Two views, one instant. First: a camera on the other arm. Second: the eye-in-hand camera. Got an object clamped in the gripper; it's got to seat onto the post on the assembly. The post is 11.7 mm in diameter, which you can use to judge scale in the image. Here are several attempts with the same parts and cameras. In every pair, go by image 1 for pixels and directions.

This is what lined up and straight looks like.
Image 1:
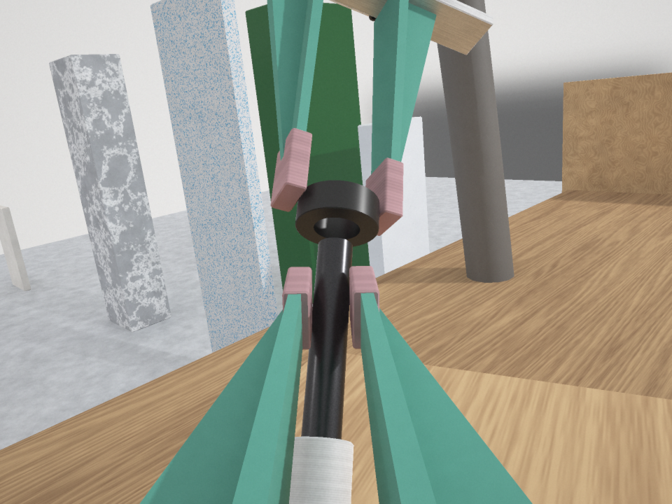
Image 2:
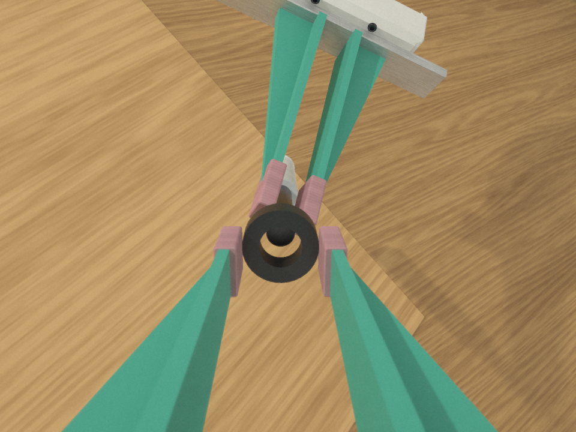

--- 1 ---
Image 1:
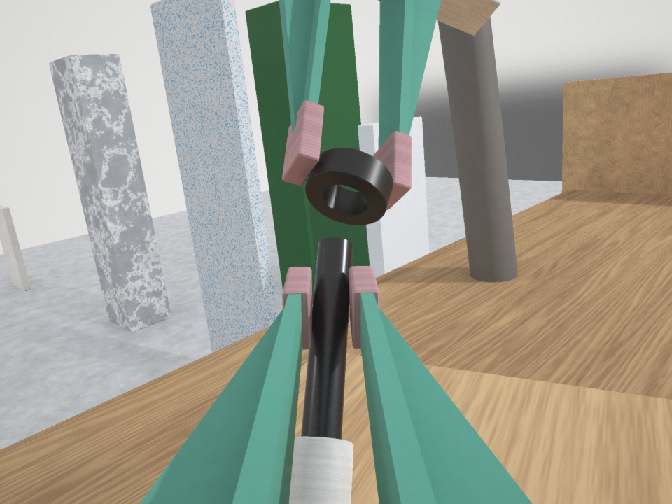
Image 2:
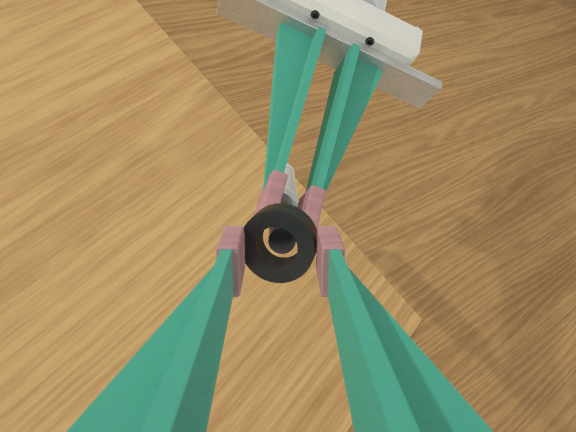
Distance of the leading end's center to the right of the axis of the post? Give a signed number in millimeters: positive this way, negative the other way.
2.1
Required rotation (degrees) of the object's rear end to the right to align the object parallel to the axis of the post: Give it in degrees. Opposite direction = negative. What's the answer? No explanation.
-12
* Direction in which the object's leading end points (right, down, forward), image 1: [-0.27, 0.82, -0.50]
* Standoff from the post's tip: 14.5 mm

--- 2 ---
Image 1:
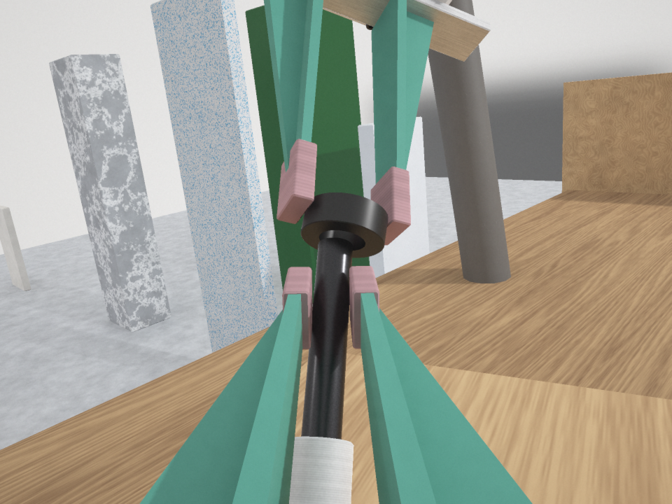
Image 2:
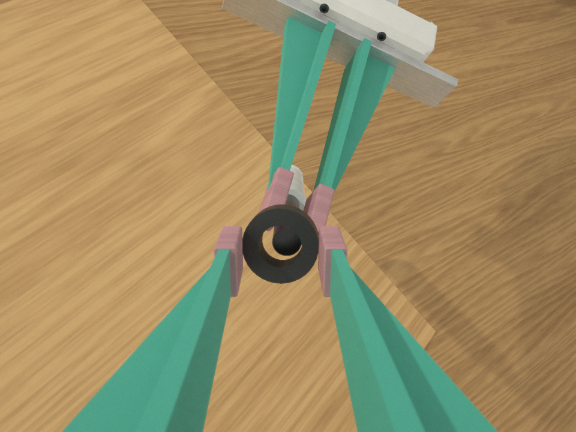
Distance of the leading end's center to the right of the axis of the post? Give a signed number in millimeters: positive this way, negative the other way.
2.1
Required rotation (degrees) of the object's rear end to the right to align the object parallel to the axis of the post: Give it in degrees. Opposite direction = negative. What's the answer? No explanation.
-5
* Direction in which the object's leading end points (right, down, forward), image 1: [-0.16, 0.91, -0.39]
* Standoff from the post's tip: 1.6 mm

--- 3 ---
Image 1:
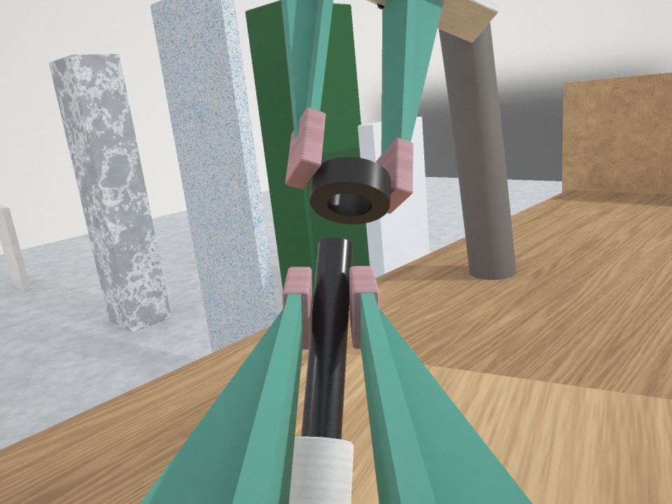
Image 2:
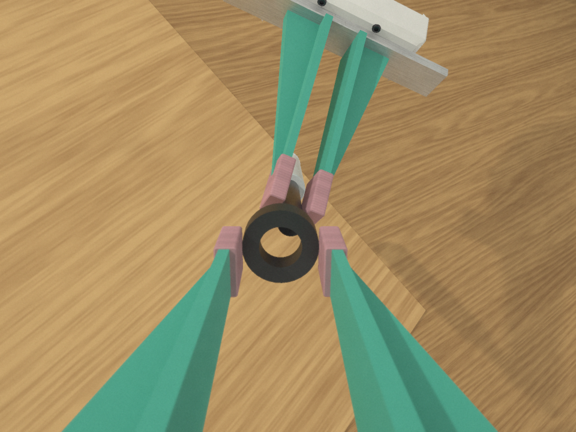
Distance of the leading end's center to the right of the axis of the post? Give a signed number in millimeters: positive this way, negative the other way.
3.9
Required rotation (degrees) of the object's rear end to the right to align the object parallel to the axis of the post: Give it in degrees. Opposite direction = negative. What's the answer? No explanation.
0
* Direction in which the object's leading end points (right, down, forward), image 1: [-0.07, 0.90, -0.44]
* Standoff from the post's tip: 17.5 mm

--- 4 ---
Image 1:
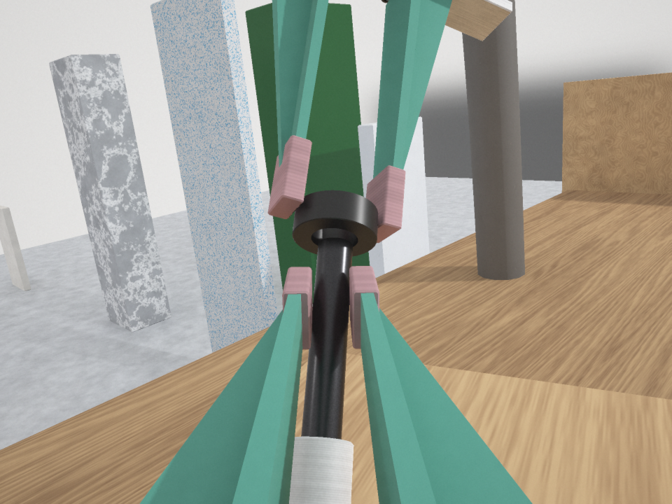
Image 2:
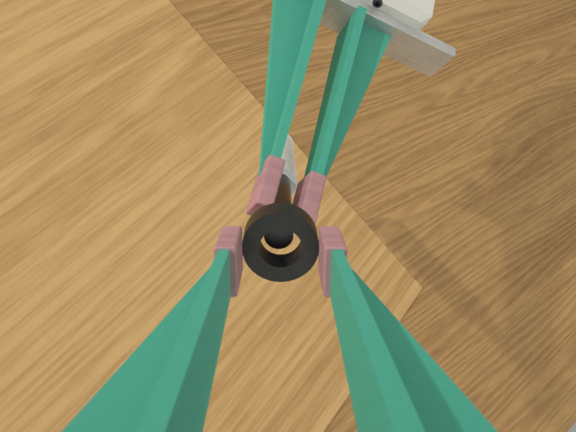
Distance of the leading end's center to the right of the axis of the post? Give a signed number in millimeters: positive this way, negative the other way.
-0.5
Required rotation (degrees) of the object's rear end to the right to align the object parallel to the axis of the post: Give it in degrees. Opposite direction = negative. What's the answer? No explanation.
0
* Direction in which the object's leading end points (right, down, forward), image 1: [-0.07, 0.90, -0.44]
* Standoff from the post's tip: 1.8 mm

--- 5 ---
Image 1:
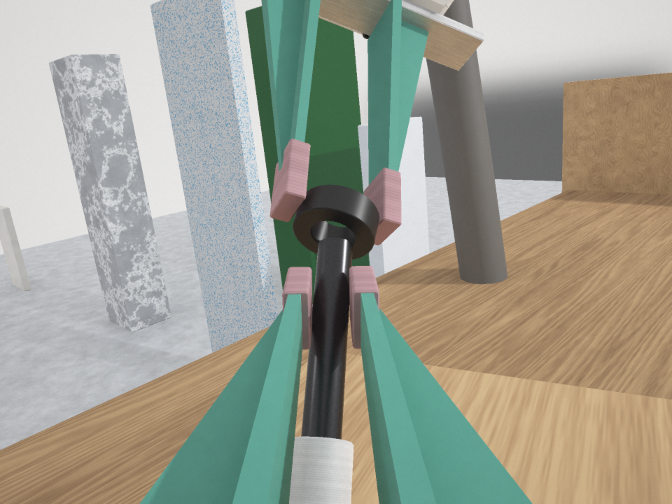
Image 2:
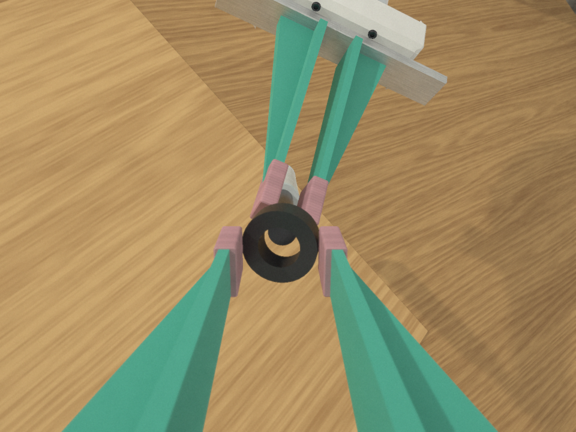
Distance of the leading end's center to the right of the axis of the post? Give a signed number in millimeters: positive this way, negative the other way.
-1.2
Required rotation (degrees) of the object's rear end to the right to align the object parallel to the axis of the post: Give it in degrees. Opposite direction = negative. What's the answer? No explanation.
-9
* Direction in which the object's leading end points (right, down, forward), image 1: [-0.21, 0.80, -0.56]
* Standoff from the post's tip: 4.1 mm
